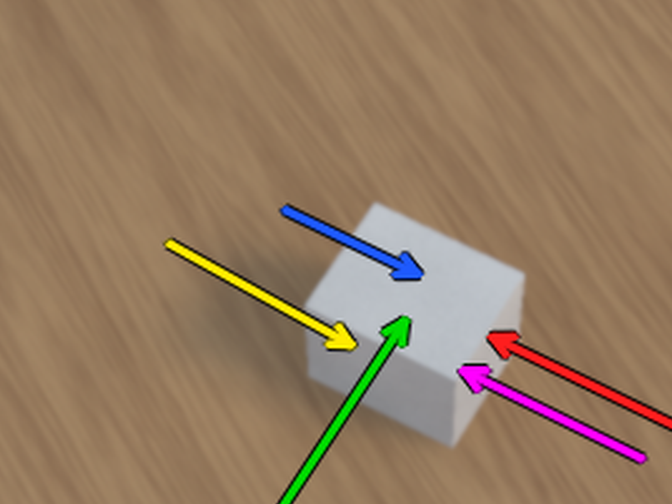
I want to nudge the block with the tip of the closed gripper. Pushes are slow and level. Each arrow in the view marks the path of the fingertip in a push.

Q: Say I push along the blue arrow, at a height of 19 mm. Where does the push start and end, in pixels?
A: From [285, 210] to [417, 274]

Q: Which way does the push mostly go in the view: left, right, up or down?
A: right

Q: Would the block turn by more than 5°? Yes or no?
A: Yes
